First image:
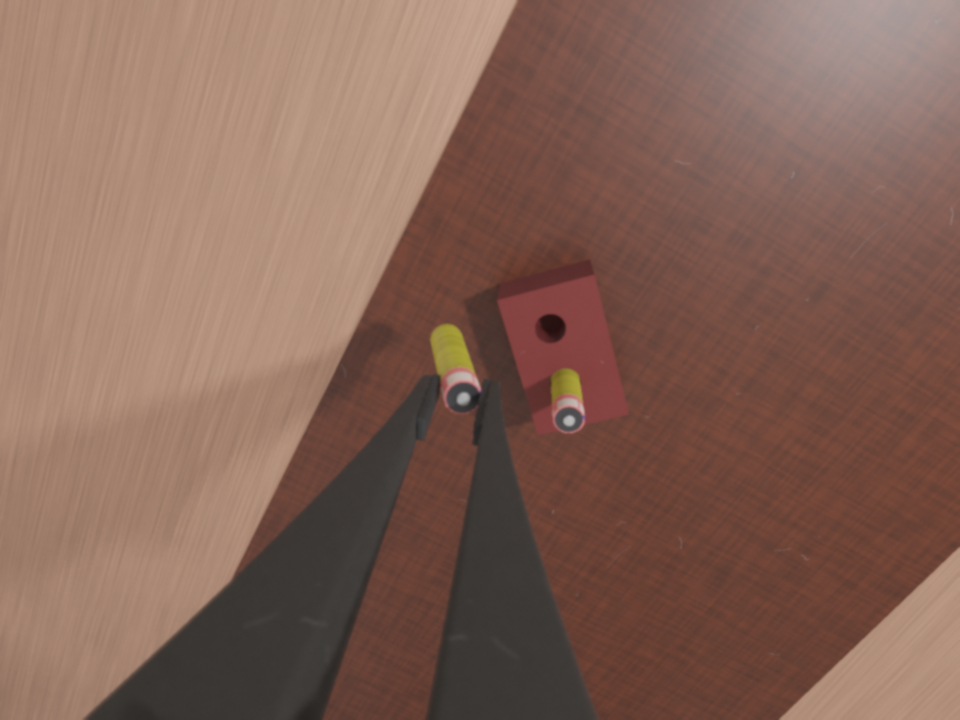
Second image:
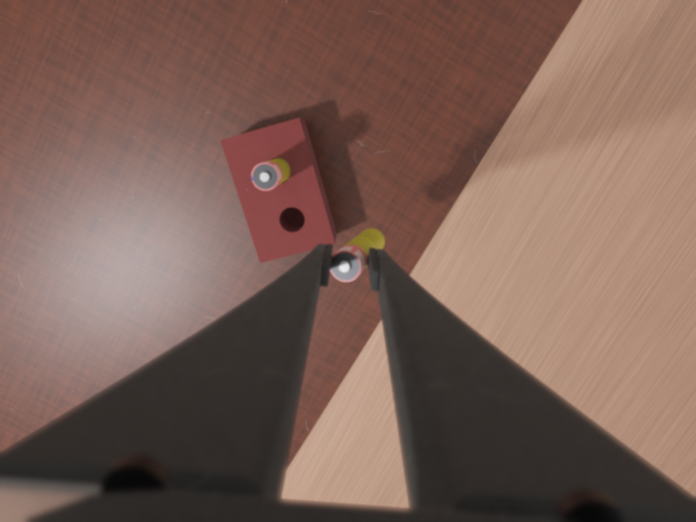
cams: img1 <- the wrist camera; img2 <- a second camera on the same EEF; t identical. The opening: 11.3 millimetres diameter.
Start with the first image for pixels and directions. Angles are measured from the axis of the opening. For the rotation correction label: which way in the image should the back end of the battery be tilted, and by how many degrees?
Left, 13°
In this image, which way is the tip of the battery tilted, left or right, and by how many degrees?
Left, 13 degrees
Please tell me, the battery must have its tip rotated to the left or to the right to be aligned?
To the right.
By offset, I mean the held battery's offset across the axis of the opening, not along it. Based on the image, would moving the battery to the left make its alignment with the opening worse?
Yes
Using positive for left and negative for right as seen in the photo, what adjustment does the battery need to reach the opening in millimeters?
-35.0 mm
